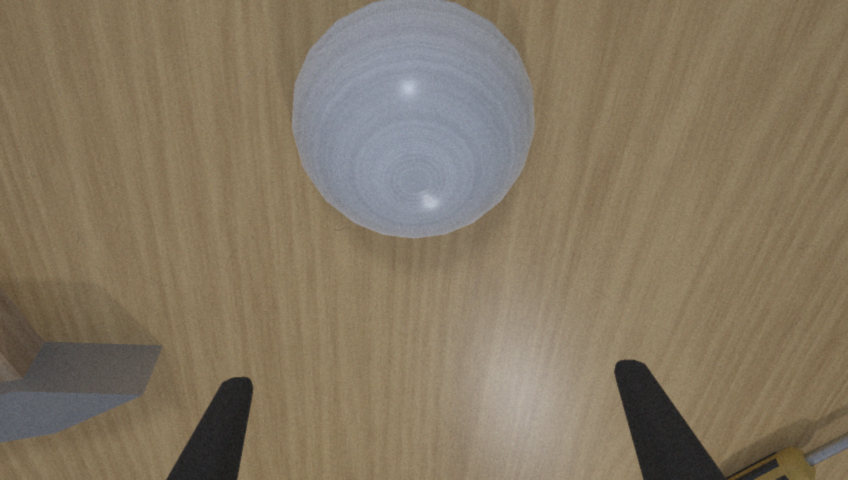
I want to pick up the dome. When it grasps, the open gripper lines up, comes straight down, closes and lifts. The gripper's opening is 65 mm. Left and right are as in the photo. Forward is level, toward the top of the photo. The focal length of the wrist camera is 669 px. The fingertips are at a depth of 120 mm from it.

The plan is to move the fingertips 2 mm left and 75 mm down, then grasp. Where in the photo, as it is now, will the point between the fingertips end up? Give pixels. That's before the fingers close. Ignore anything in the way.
[416, 163]

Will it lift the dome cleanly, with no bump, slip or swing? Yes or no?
No
